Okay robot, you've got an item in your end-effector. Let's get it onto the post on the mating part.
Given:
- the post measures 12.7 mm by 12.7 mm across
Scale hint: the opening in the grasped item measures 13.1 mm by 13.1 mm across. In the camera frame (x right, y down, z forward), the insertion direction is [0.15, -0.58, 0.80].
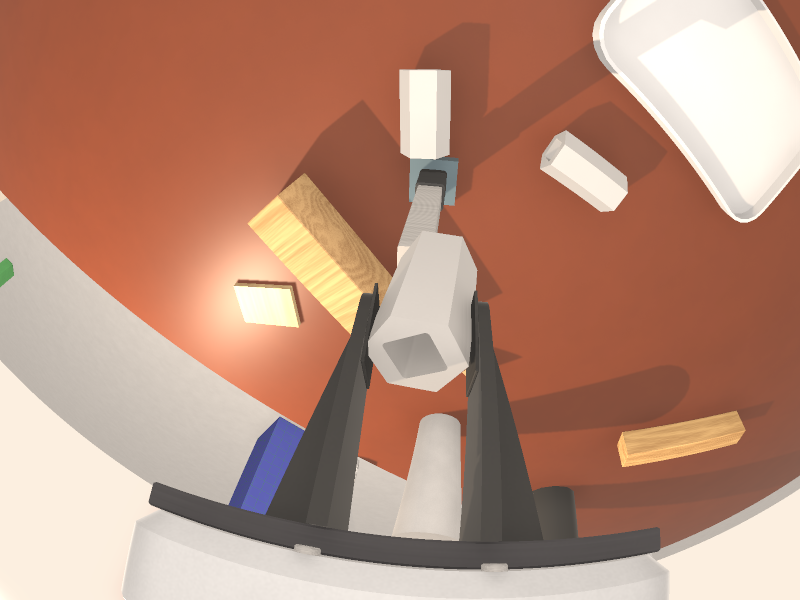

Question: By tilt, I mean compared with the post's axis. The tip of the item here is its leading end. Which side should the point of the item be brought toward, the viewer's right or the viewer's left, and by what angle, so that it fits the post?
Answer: The viewer's left, 4°
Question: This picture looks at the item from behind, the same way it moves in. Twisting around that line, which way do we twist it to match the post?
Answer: Clockwise.
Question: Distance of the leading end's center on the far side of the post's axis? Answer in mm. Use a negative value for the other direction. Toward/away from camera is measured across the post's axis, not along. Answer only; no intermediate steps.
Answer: -3
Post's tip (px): [414, 262]
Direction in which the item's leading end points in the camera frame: [0.21, -0.57, 0.79]
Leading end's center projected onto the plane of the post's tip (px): [439, 260]
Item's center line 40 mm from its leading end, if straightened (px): [429, 338]
